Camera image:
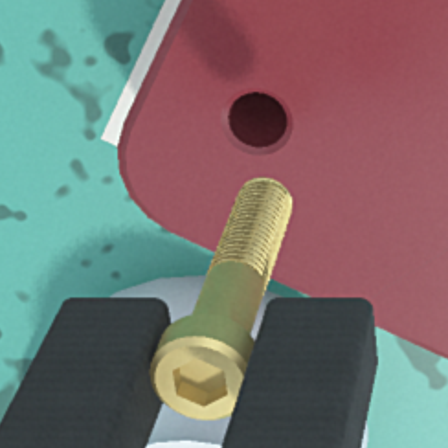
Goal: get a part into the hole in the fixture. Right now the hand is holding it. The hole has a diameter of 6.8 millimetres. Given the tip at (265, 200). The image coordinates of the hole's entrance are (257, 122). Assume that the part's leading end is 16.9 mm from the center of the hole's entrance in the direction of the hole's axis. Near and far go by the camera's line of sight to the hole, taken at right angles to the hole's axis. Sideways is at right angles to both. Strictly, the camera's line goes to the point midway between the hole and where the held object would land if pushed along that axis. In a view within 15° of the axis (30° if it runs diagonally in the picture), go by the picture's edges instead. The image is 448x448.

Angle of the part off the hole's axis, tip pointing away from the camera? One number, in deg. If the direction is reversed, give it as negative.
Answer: -8
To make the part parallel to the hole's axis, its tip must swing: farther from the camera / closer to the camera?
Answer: Farther
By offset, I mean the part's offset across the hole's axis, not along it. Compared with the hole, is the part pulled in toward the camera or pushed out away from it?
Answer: Pushed out
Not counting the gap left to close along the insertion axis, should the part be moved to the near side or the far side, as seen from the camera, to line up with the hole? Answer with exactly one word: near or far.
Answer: near
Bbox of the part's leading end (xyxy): [238, 176, 292, 223]
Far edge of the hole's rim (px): (249, 148)
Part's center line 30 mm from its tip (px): (209, 356)
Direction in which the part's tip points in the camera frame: [0.00, -0.55, 0.84]
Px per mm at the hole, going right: 8.8
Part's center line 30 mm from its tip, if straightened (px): (231, 324)
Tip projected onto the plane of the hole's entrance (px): (280, 145)
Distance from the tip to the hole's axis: 4 mm
